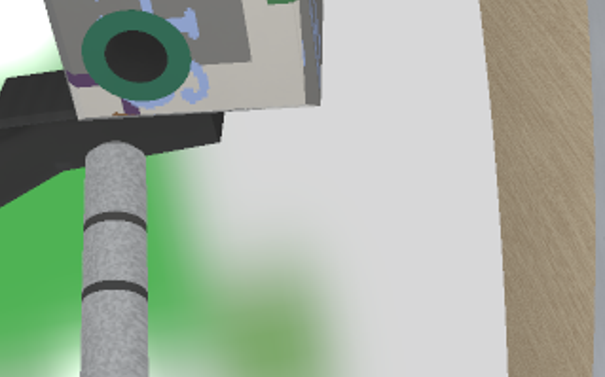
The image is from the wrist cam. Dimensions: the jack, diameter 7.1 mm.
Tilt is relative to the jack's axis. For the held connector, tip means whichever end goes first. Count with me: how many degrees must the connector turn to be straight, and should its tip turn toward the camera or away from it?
13 degrees, away from the camera.
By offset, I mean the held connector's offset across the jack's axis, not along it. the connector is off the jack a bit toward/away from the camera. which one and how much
away, 4.9 mm
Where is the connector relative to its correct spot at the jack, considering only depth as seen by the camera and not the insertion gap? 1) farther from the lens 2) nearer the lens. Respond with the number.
1
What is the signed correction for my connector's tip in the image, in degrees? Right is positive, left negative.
12°
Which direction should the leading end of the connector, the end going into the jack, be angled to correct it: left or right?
right
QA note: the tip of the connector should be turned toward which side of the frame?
Right
